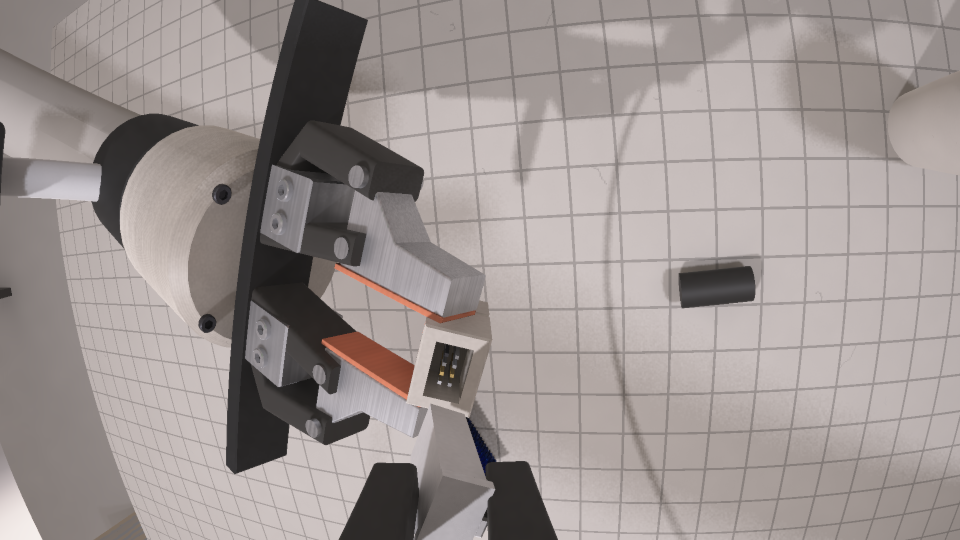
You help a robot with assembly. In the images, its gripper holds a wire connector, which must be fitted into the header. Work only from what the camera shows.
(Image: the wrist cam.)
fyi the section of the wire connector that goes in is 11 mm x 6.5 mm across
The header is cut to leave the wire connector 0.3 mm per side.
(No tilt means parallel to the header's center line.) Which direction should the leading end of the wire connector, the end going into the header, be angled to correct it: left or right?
right

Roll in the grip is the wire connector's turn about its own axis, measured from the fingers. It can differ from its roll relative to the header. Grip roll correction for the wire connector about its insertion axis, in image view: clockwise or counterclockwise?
counterclockwise

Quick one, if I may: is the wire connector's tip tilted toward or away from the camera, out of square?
Away

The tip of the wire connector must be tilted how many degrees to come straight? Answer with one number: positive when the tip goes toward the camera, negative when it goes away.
+10°

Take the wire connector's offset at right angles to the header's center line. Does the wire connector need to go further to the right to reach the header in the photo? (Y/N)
Y

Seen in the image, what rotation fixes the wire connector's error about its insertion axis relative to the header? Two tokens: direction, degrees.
anticlockwise 7

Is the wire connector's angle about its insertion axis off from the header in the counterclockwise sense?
No.

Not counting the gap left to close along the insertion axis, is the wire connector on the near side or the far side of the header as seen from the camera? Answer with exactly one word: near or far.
far
